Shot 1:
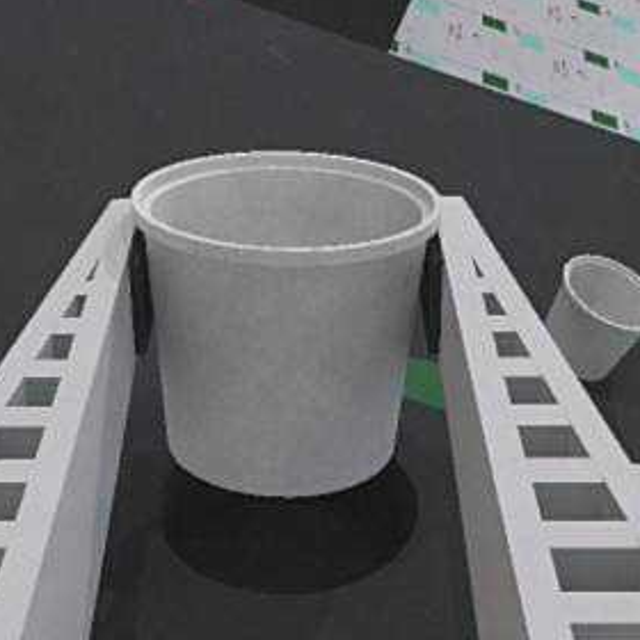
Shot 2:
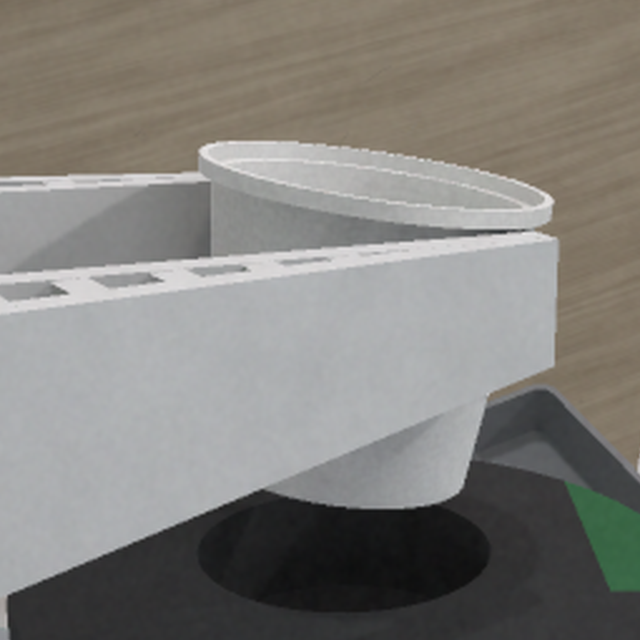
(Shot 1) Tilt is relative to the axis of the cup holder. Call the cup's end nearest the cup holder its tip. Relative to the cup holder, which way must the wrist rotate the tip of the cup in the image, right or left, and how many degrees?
Right, 2 degrees

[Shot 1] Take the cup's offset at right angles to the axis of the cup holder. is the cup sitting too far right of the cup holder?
no

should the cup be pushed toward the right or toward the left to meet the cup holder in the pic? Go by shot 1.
toward the right

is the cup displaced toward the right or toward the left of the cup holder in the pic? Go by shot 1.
toward the left

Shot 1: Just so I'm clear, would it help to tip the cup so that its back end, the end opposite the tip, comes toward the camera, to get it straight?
Yes
